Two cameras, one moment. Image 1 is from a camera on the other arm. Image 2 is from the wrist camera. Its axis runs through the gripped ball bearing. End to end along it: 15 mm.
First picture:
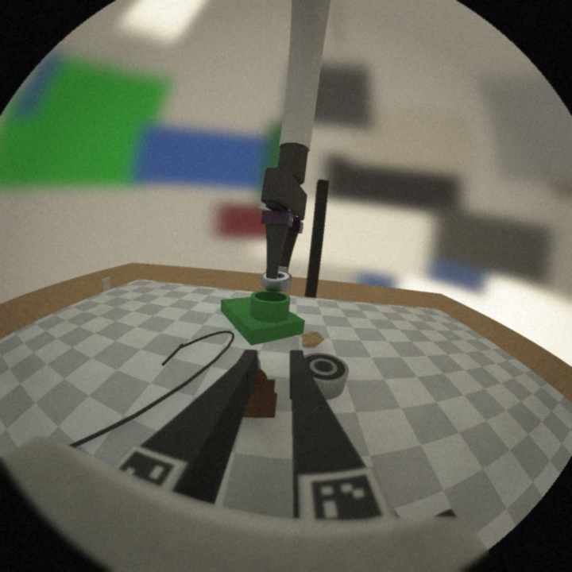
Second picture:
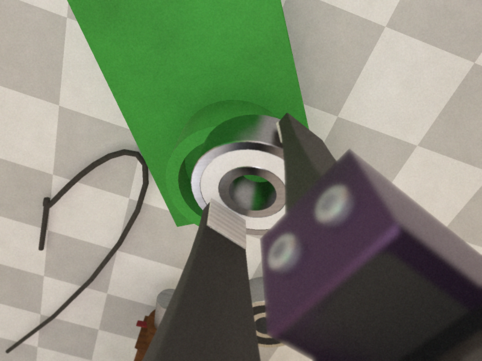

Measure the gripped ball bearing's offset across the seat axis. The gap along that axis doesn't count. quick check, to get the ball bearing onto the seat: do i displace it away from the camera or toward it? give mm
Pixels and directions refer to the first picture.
toward the camera, 18 mm
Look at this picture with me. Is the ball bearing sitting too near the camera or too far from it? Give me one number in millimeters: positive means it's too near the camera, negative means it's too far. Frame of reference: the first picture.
-18 mm
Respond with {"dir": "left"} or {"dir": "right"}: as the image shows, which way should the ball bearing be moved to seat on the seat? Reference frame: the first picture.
{"dir": "left"}
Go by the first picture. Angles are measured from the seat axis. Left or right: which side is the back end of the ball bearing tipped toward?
Left
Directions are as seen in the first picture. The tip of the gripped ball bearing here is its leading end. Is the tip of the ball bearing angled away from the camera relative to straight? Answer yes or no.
yes
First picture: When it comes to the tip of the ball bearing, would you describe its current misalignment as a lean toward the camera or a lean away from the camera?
Away
